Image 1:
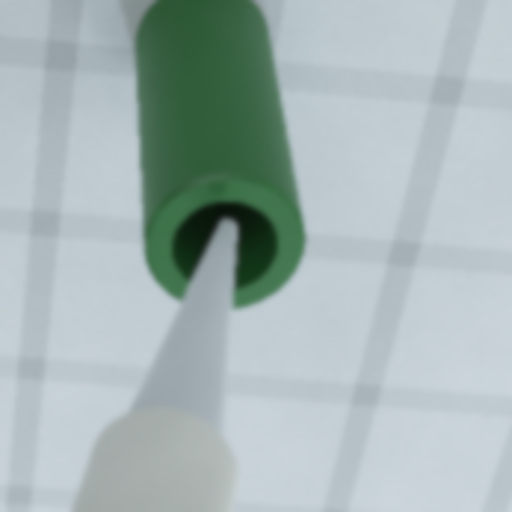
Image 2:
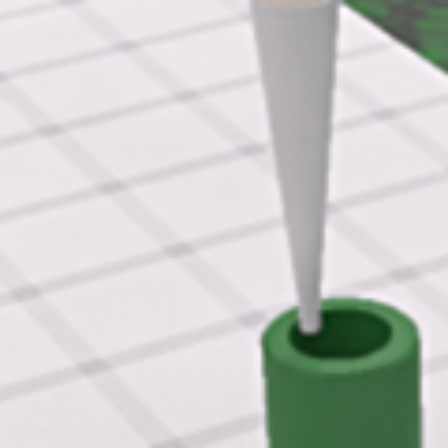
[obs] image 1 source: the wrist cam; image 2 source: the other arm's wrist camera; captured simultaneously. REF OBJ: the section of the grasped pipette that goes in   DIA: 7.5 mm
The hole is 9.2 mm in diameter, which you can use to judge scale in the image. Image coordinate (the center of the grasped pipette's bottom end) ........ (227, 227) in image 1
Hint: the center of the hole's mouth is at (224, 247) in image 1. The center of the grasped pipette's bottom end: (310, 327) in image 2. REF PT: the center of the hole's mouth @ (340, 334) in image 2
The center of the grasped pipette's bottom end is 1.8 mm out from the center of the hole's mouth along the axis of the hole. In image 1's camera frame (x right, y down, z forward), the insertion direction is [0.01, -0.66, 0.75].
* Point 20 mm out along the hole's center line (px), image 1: (240, 389)
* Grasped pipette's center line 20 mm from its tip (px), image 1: (196, 344)
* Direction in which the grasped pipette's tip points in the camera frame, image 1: [0.19, -0.56, 0.81]
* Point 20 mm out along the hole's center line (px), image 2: (330, 126)
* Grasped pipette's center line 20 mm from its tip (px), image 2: (301, 144)
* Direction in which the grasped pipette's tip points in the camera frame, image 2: [0.01, 0.77, 0.64]
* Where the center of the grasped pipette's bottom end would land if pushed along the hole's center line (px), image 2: (311, 345)
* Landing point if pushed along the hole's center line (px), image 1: (226, 216)
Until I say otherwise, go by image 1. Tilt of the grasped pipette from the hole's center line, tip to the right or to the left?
Right
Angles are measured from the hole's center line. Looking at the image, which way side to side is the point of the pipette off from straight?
Right
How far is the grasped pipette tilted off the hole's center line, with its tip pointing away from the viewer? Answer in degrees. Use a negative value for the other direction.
+8.0
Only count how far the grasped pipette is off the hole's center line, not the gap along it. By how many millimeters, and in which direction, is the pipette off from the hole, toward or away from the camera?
3.0 mm toward the camera
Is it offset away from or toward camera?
Toward
